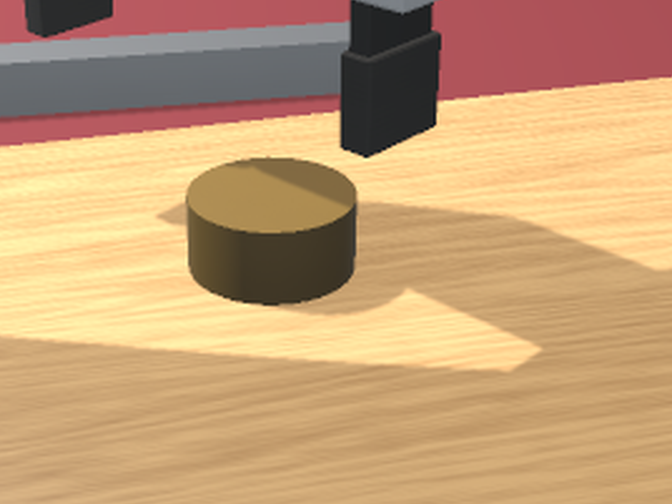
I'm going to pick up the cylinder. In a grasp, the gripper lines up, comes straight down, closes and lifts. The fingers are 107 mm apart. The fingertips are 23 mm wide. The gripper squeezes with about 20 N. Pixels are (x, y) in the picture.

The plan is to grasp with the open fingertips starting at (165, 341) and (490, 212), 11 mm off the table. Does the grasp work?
No
